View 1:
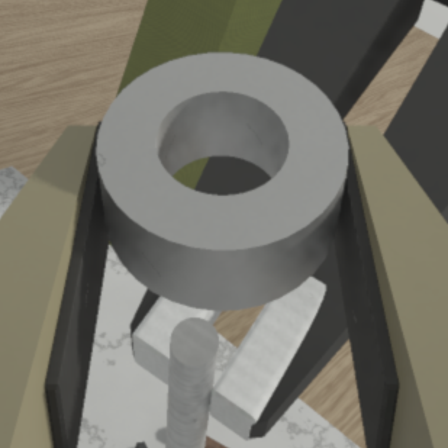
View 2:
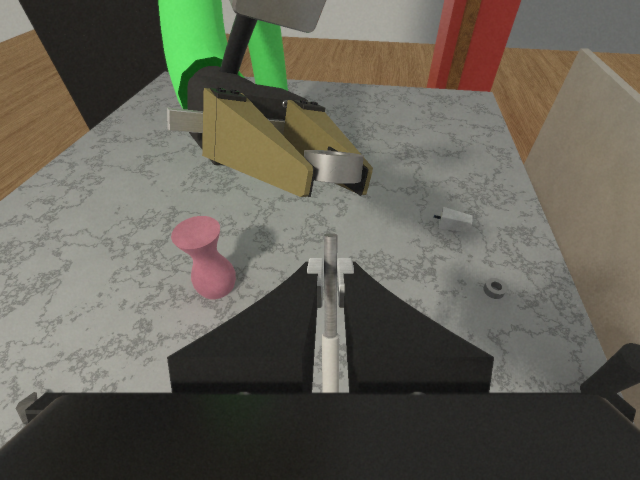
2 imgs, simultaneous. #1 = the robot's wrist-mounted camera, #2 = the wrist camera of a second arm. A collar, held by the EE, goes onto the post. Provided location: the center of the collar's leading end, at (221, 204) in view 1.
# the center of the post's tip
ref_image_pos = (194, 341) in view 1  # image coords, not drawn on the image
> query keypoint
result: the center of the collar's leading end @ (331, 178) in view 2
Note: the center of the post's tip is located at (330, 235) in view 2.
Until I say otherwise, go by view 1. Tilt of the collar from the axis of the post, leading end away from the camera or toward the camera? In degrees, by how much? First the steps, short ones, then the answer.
If it were straight, the collar would be seen about 31° from end-on
It's seen about 36° from end-on
Its tail end leans 36 - 31 = 5° away from the camera, so its leading end points toward the camera
Answer: Toward, 5°

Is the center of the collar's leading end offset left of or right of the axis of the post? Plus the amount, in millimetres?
Right, 1.7 mm

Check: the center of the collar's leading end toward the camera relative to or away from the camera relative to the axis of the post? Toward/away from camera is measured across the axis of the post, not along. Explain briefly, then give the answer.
View 1: leading end at (221, 204), post at (194, 341)
View 2: leading end at (331, 178), post at (330, 235)
Let g be the gap along the axis, d the offset away from view 1's camera, and s the offset to the right in view 1
s ≈ 1.7 mm
In view 1 it looks 15.8 mm out along the axis: 0.39 g + 0.92 d - 0.01 s = 15.8
In view 2 it looks 27.6 mm out along the axis: 0.96 g - 0.23 d - 0.12 s = 27.6
Solving: g = 30.0 mm, d = 4.5 mm
Answer: Away
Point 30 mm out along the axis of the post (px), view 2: (330, 177)
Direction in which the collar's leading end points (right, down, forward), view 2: [-0.08, 0.94, 0.32]
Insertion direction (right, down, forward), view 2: [0.00, 0.96, 0.28]
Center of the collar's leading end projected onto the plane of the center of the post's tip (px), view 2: (331, 237)
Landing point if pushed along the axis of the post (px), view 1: (209, 312)

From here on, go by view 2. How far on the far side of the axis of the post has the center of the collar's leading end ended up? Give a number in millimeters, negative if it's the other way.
-4.7

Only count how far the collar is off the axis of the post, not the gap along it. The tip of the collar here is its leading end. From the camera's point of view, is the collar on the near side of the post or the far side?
The near side.

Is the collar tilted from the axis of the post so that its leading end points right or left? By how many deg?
Left, 5°

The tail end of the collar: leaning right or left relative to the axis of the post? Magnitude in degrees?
Right, 5°

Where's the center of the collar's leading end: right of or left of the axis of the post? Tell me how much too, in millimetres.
Right, 0.7 mm
